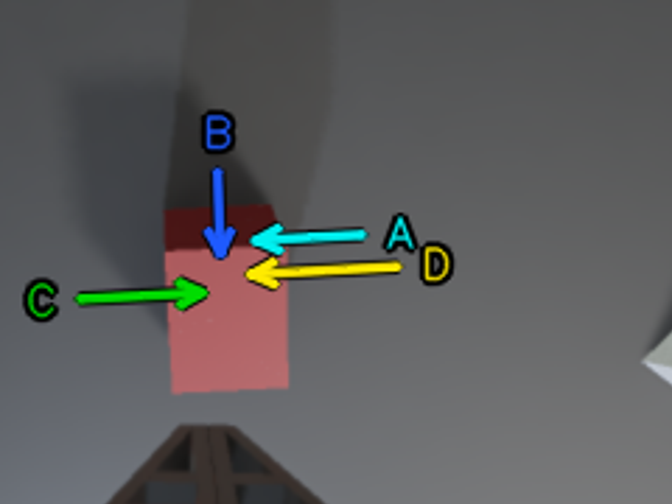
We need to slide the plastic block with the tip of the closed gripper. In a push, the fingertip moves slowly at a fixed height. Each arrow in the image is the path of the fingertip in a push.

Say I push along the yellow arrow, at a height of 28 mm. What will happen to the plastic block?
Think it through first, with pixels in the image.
The push goes from [397, 266] to [251, 274].
In the image, it goes mostly left.
The center of mass is at [223, 295]. Projected to the push's height, it's at [225, 307].
The push's line passes above the center of mass.
Pushing left, above the center of mass, turns it counterclockwise.
Answer: It slides, and turns counterclockwise by about 10° (seen from above).
